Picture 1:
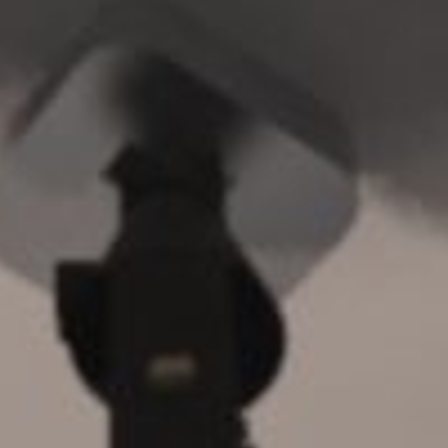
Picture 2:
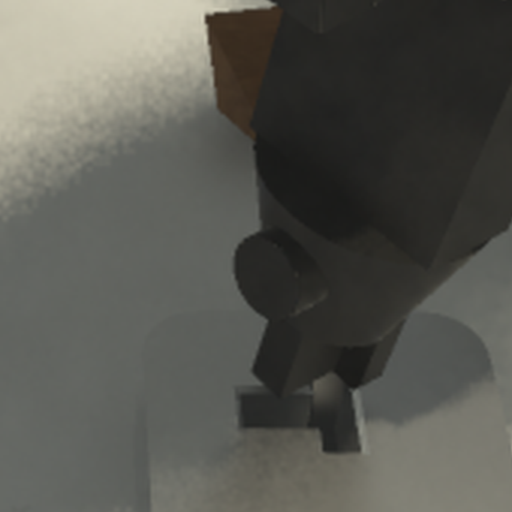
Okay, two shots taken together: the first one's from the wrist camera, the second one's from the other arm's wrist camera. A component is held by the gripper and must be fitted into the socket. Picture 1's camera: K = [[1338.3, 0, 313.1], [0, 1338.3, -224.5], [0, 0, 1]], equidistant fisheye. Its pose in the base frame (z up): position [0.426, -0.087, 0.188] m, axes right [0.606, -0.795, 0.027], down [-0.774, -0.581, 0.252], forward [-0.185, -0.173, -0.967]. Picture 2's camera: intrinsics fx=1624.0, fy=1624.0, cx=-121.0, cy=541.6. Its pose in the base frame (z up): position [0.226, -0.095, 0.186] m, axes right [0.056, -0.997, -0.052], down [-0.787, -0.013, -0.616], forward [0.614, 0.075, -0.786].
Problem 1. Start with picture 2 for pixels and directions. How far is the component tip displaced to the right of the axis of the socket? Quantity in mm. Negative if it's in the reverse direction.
-0.5
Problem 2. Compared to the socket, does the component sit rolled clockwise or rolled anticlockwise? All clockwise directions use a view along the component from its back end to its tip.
anticlockwise
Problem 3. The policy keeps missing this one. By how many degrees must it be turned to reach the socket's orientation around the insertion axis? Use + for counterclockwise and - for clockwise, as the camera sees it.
-38°
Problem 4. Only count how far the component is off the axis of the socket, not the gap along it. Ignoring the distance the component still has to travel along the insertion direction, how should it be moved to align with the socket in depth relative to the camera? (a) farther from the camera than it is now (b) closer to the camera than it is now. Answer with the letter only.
b
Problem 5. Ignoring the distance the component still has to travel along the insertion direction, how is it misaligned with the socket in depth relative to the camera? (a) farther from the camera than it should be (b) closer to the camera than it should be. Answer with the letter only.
a
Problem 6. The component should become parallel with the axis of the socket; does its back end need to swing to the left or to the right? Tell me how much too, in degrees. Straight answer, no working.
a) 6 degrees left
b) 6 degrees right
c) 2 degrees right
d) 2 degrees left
a
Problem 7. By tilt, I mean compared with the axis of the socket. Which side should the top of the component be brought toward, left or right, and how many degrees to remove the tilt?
Left, 6°
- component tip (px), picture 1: [171, 190]
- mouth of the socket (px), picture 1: [159, 188]
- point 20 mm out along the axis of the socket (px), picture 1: [145, 288]
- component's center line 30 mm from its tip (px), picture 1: [178, 369]
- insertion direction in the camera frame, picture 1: [-0.03, -0.25, 0.97]
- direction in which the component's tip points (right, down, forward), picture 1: [-0.11, -0.32, 0.94]
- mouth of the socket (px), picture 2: [298, 407]
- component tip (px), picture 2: [303, 366]
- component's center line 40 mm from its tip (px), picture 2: [420, 57]
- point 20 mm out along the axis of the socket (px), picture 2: [329, 271]
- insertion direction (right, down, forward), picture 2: [0.05, 0.62, 0.79]
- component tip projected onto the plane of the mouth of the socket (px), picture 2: [298, 389]
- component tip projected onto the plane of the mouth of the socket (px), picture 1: [174, 174]
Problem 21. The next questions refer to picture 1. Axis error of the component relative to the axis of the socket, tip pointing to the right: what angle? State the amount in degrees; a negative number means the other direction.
-5
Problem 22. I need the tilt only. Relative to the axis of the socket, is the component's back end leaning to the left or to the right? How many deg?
right, 5 degrees
